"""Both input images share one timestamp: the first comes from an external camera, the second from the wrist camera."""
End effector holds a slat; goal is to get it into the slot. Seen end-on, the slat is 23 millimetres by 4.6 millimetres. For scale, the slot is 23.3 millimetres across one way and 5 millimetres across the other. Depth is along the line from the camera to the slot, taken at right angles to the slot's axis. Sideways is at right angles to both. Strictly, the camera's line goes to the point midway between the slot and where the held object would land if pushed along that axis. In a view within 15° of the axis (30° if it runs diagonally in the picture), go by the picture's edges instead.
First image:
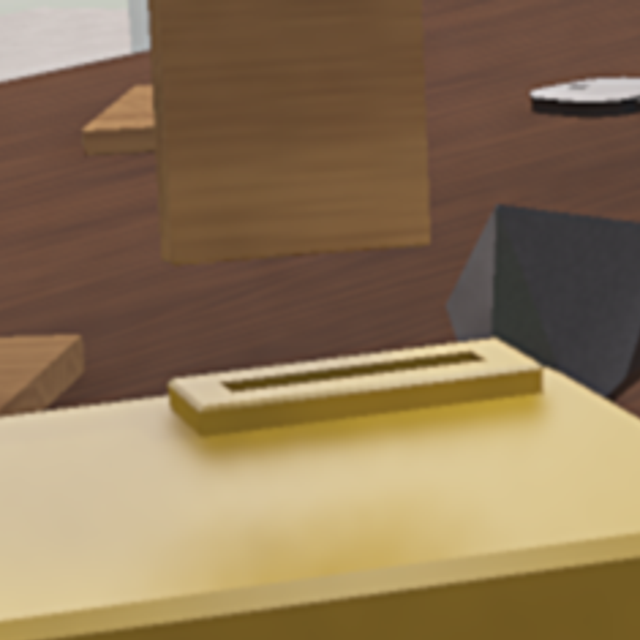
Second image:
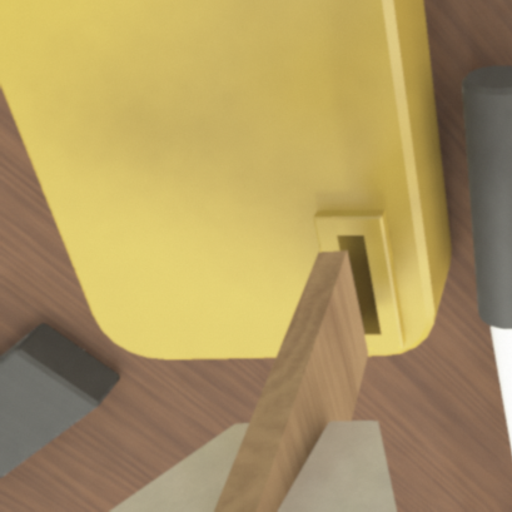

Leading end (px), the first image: (296, 253)
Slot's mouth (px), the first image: (353, 371)
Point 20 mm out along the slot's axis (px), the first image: (339, 142)
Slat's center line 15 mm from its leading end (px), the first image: (288, 77)
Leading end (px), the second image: (344, 304)
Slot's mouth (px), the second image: (360, 287)
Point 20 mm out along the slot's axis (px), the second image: (328, 358)
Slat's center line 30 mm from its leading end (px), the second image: (300, 443)
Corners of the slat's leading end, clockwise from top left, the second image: (318, 251), (347, 249), (368, 352), (342, 353)
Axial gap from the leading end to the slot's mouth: 10.8 mm
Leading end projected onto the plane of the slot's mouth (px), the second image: (361, 268)
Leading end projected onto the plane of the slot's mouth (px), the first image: (304, 375)
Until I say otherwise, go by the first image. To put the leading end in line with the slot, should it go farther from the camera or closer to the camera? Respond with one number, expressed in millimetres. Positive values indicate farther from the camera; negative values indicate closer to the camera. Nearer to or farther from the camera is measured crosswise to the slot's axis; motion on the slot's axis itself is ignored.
0.2
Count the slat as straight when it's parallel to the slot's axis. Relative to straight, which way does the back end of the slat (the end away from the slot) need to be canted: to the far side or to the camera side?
Camera side
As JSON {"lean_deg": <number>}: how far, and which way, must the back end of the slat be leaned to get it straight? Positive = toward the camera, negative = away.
{"lean_deg": 4.6}
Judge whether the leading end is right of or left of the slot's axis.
Left
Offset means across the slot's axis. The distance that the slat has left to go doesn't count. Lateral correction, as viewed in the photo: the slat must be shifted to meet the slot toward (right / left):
Right
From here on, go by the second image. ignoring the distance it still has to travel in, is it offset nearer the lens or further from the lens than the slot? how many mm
nearer the lens, 4.2 mm
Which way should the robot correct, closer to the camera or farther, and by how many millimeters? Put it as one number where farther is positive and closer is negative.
+4.2 mm
